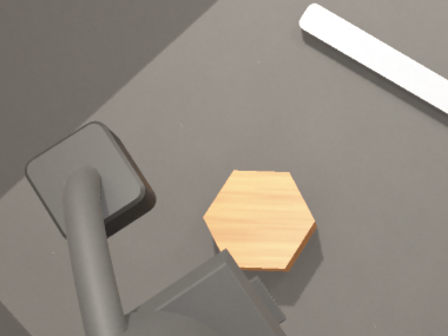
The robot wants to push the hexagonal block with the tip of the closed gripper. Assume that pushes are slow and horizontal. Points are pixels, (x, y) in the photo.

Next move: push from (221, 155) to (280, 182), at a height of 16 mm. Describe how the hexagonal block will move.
It slides, and turns clockwise by about 30° (seen from above).
